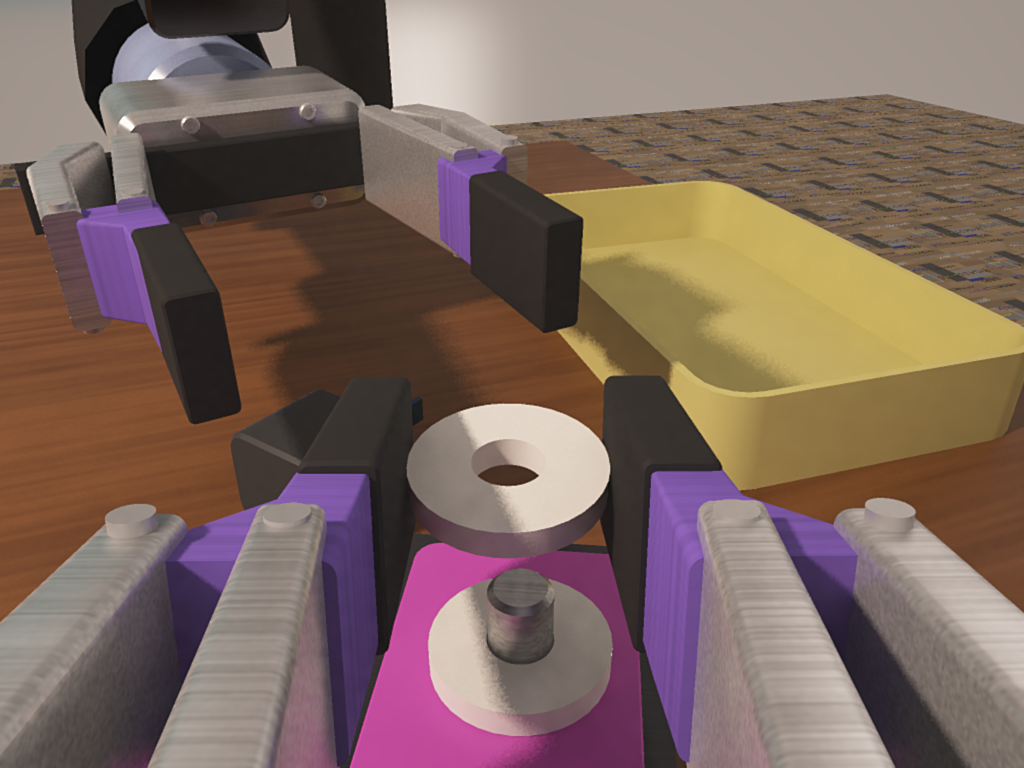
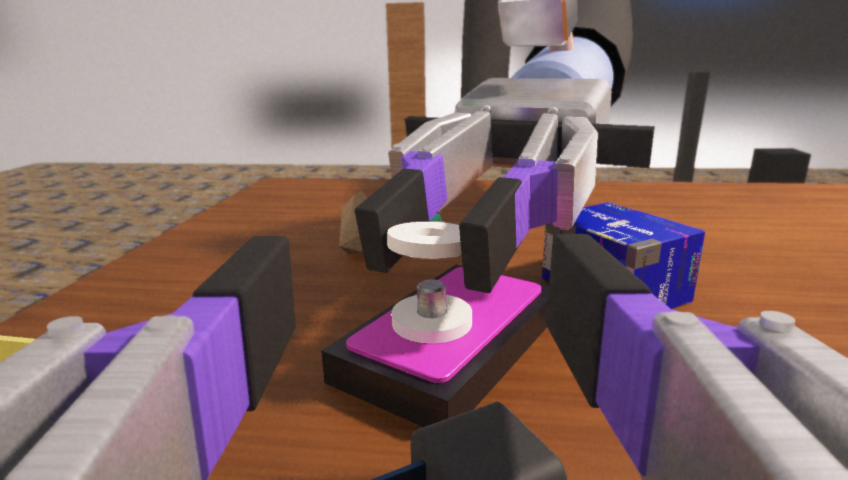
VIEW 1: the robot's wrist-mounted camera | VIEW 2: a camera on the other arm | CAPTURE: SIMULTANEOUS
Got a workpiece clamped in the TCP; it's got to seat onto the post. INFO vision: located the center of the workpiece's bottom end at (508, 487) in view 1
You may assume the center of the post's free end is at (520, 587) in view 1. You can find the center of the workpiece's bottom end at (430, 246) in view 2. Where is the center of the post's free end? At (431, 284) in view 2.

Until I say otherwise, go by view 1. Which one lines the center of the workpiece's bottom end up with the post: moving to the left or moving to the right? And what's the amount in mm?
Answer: 2.0 mm right
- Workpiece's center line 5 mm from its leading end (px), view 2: (431, 232)
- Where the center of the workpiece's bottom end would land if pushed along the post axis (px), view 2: (431, 289)
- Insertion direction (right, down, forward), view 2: [0.02, 0.94, 0.34]
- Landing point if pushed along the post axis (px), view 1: (508, 571)

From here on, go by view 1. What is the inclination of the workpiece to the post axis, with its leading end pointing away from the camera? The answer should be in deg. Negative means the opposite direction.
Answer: 5
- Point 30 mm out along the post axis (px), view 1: (521, 431)
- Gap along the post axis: 17.1 mm
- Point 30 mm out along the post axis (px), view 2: (430, 208)

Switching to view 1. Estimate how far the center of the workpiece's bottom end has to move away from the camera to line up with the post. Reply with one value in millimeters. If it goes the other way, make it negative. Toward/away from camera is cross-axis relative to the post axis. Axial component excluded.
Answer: -3.8

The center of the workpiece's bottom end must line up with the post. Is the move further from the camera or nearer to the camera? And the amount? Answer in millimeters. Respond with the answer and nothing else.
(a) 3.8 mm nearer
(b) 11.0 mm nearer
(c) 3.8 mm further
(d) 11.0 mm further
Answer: a
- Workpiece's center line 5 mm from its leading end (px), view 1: (508, 462)

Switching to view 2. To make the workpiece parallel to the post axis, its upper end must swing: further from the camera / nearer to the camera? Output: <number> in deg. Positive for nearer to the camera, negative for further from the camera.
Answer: 4
